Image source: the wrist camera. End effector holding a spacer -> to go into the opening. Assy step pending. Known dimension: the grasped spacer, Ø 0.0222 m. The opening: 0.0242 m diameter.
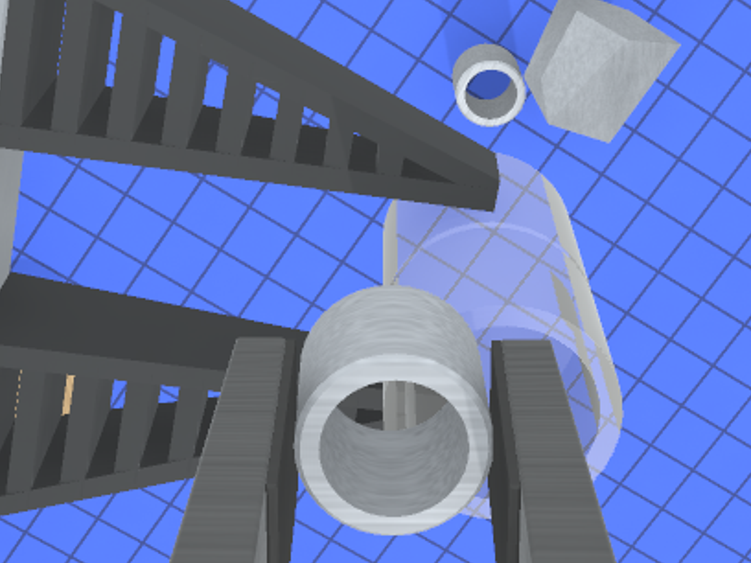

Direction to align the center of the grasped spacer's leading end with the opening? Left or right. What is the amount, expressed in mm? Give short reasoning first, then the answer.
Leading end at (390, 369), opening at (502, 414)
Gap along the axis ≈ 0.6 mm
Pushed straight in, it lands at (390, 366)
Its miss has a component of 108.1 px left
Scale that way ≈ 8.09 px/mm
Offset = 108.1 / 8.09 = 13.4 mm
So: 13.4 mm right

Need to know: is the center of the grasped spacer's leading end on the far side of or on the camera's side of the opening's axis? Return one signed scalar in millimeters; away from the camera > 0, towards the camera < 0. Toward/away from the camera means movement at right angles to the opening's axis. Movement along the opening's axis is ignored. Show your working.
Leading end at (390, 369), opening at (502, 414)
Gap along the axis ≈ 0.6 mm
Pushed straight in, it lands at (390, 366)
Its miss has a component of 56.5 px towards the camera
Scale that way ≈ 7.24 px/mm
Offset = 56.5 / 7.24 = 7.8 mm
So: -7.8

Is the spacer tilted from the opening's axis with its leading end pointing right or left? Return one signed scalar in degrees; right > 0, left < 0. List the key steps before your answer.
Leading end at (390, 369)
10 mm back along its center line: (392, 413)
If it were straight, that would be at (391, 416)
The difference has a component of 1.8 px right
At about 8.65 px/mm, that's 1.8 / 8.65 = 0.2 mm
Its back end leans asin(0.2 / 10) = 1° that way, so its leading end points left
So: -1
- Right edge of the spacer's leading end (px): (480, 361)
